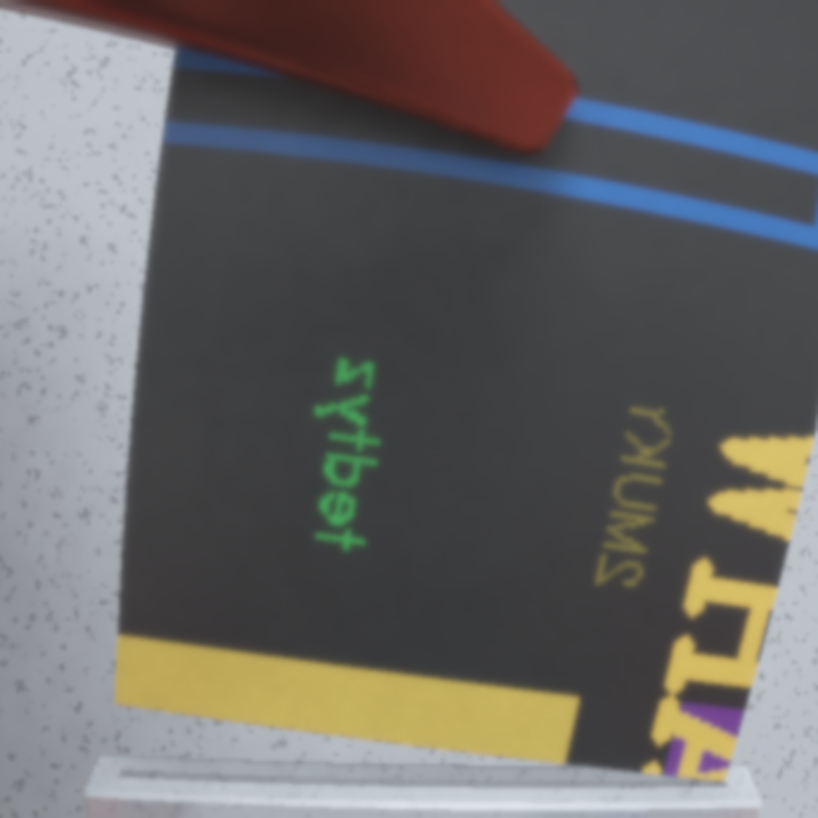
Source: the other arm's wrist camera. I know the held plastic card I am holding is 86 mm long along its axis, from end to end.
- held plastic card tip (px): (425, 746)
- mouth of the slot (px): (422, 782)
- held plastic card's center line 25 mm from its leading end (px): (472, 461)
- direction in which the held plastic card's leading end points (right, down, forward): [-0.15, 0.93, 0.33]
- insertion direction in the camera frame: [-0.02, 0.91, 0.41]
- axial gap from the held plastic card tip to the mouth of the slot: 3.7 mm
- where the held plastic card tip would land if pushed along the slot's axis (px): (425, 782)
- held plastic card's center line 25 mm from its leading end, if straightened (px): (430, 464)

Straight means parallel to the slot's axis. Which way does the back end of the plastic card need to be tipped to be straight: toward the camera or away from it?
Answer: The back end needs to be tipped toward the camera.

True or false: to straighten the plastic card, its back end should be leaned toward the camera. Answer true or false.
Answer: true

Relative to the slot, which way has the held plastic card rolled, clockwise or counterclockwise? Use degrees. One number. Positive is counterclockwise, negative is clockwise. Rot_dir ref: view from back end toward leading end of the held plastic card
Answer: 1

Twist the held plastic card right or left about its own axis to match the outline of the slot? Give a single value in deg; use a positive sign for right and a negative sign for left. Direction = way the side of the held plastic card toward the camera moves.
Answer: -1

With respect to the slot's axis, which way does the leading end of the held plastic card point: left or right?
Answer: left

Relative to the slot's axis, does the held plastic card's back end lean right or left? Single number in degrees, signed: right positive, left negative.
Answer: 8
